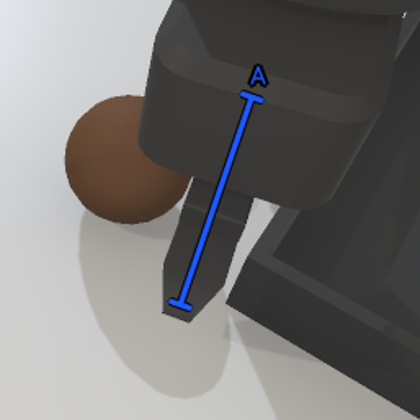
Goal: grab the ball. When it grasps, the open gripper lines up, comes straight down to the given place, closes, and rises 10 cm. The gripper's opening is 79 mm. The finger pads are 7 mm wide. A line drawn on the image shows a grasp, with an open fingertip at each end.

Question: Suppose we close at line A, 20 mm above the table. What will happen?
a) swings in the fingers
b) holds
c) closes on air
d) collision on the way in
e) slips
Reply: c
